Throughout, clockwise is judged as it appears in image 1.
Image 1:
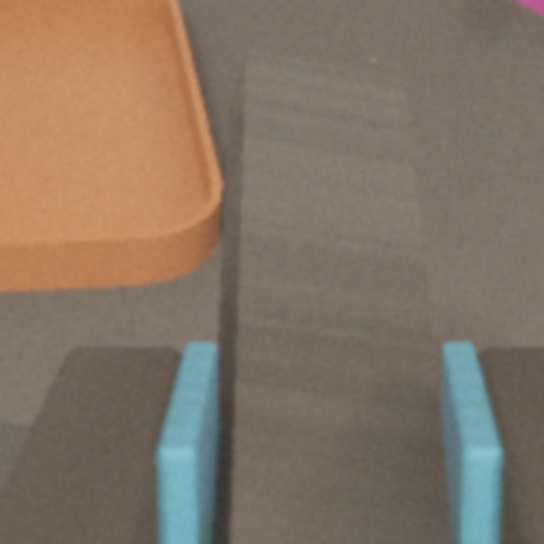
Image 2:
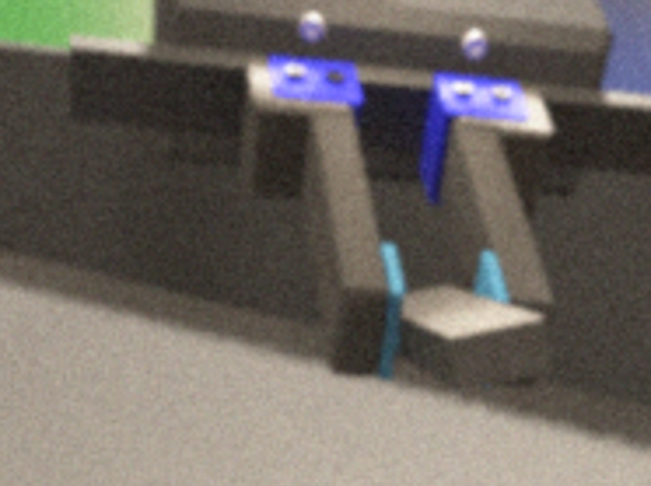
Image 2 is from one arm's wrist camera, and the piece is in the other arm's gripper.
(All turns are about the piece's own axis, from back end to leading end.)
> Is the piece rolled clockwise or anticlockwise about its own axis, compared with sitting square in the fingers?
Clockwise
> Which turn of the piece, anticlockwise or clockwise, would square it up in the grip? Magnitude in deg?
Anticlockwise, 15 degrees
